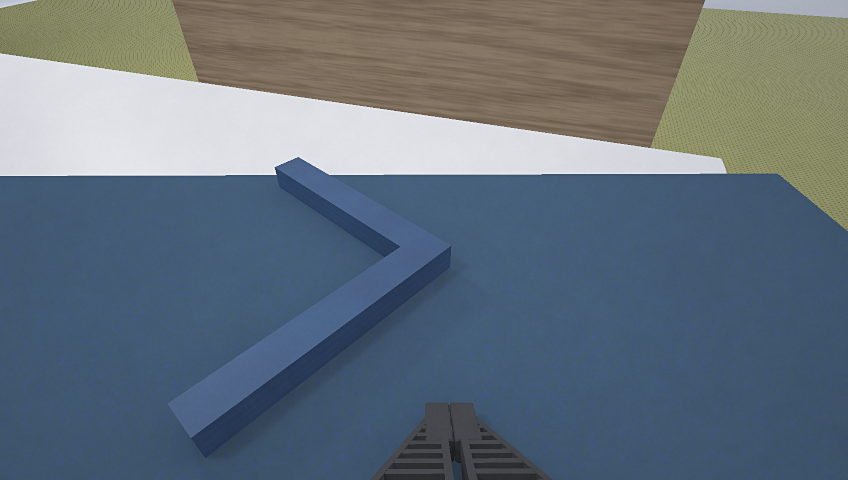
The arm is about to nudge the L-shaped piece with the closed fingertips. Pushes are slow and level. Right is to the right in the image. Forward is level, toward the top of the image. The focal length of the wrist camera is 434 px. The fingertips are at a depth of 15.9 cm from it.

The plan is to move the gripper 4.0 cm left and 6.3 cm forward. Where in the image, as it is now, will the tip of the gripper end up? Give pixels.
(359, 287)

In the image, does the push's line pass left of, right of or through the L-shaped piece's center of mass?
Through it

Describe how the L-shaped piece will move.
It slides along with almost no turn.

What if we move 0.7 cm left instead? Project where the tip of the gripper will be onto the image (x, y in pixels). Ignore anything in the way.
(428, 412)

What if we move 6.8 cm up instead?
(459, 280)

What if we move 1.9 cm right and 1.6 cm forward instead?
(495, 373)

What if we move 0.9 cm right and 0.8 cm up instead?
(475, 401)
